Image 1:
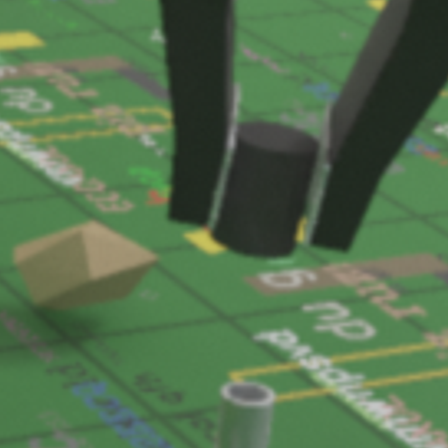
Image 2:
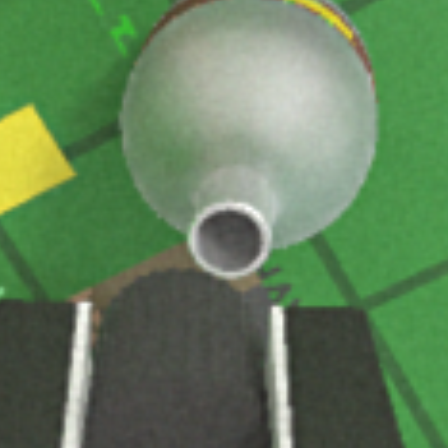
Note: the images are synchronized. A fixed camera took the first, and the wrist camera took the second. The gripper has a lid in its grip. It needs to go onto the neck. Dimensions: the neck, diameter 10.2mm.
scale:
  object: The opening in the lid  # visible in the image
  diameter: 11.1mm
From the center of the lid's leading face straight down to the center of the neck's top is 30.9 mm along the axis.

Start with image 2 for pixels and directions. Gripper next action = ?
Tilt the lid's back end 5.0° to the left, pivoting on its leading end. Shift the lid 3 mm to the right and 2 mm away from the viewer. Then slide it straight on.
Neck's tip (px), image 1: [248, 392]
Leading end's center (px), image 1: [251, 241]
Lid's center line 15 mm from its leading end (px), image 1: [268, 168]
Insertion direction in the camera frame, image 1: [-0.03, 0.90, 0.44]
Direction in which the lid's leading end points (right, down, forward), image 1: [-0.11, 0.89, 0.45]
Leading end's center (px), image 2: [179, 342]
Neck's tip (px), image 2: [229, 241]
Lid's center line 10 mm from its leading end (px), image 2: [178, 392]
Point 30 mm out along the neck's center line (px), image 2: [209, 360]
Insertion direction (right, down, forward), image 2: [0.07, -0.35, 0.93]
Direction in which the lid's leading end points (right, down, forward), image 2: [-0.02, -0.35, 0.94]
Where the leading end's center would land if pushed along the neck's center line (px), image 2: [205, 222]
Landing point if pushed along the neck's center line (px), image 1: [232, 386]
